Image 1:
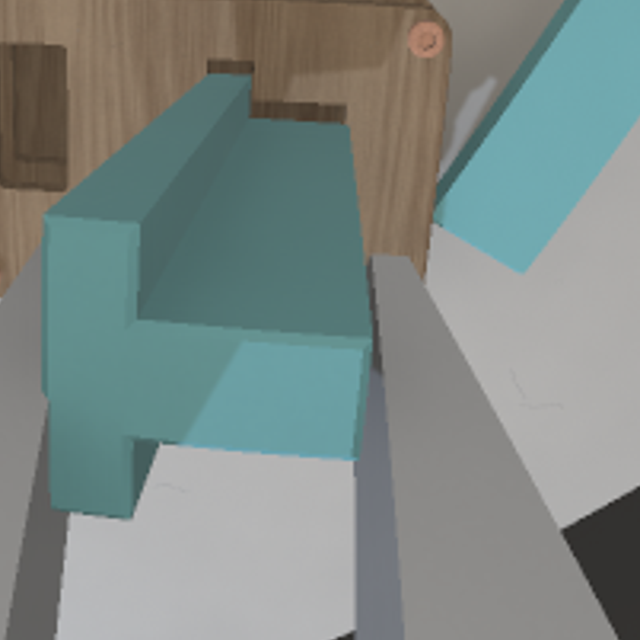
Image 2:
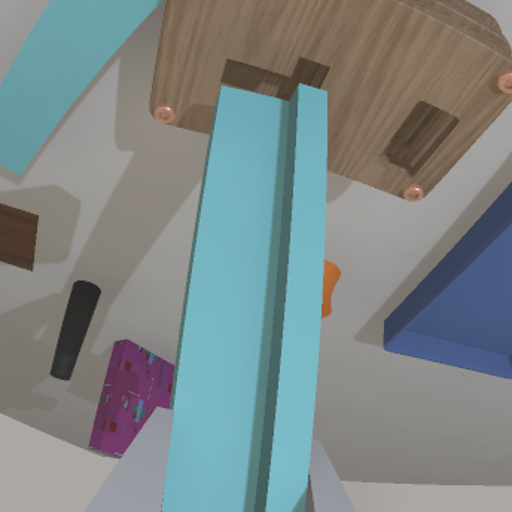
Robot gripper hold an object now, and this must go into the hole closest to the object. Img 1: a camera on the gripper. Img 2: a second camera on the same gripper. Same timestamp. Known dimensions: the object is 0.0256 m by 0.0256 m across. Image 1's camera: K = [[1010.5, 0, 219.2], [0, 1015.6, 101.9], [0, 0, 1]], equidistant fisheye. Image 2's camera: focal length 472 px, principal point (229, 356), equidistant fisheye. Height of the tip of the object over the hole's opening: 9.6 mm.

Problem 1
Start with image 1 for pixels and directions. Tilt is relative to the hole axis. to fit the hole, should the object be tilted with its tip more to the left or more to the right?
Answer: left
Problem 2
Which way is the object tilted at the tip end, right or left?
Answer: Right
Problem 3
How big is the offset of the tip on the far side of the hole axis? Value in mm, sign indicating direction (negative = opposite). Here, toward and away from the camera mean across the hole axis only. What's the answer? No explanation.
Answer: 0.0
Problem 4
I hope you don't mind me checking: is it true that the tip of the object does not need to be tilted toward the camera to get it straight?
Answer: No
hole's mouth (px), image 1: (275, 130)
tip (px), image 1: (276, 147)
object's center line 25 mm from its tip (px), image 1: (267, 175)
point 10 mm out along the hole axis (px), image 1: (276, 148)
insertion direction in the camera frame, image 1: [0.03, -0.29, 0.96]
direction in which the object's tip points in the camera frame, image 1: [0.11, -0.13, 0.99]
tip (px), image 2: (264, 106)
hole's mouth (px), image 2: (268, 87)
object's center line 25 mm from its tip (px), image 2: (257, 181)
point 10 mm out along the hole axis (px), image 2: (264, 107)
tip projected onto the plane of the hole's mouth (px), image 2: (268, 87)
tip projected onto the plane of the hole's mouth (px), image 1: (275, 130)
